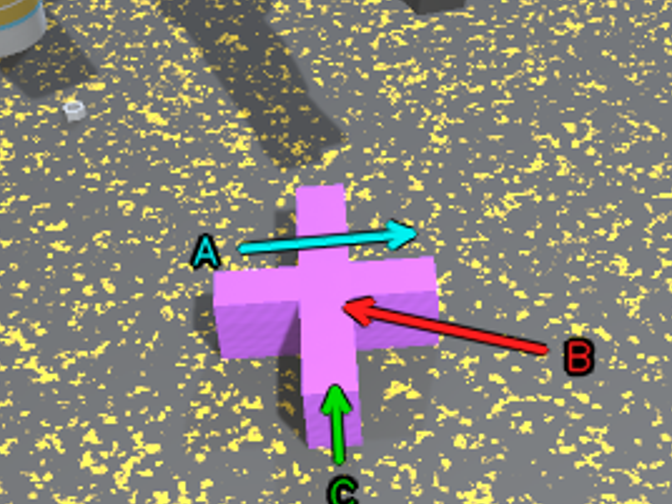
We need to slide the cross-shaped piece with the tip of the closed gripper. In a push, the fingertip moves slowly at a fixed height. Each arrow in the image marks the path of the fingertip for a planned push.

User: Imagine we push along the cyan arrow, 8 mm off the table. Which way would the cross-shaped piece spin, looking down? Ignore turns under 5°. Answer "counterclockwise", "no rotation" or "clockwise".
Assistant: clockwise
